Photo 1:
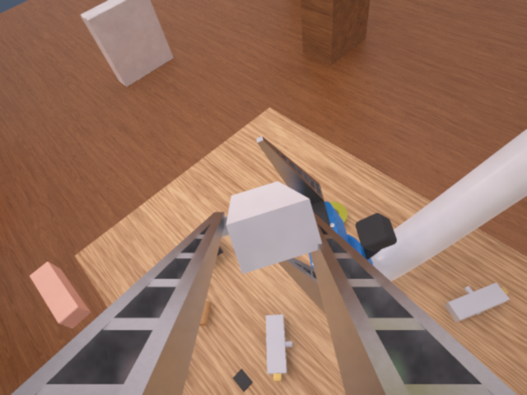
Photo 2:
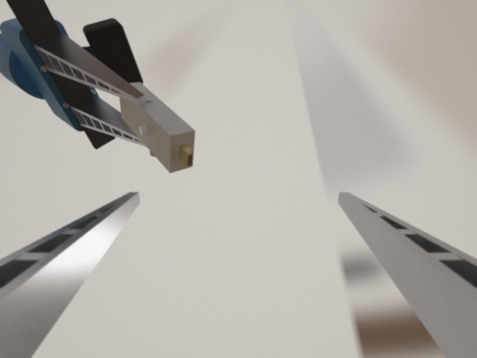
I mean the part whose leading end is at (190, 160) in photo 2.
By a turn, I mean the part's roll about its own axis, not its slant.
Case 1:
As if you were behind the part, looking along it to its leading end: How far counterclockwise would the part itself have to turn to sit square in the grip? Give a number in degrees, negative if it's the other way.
-17
